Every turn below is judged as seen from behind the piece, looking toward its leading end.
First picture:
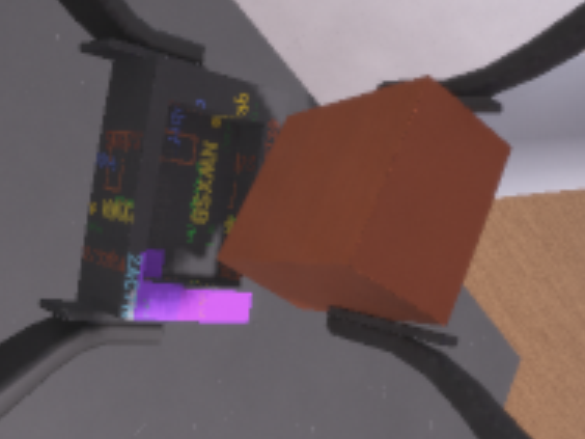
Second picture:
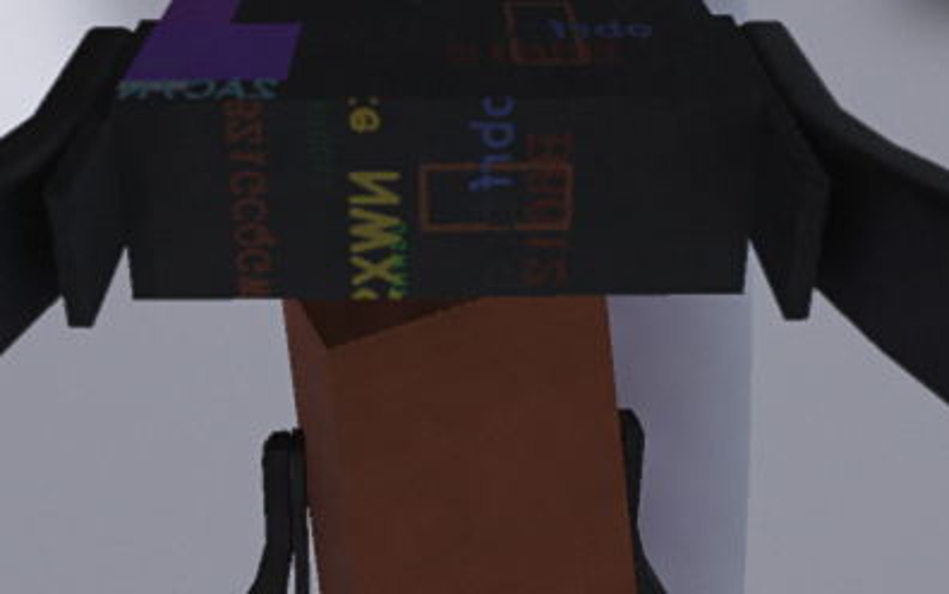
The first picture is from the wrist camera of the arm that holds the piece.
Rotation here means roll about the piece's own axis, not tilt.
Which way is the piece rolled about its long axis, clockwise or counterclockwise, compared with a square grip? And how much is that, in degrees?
18 degrees clockwise

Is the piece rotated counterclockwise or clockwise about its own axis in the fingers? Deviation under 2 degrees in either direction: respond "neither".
Clockwise

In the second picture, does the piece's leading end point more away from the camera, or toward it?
Toward

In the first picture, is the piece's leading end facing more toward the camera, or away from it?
Away
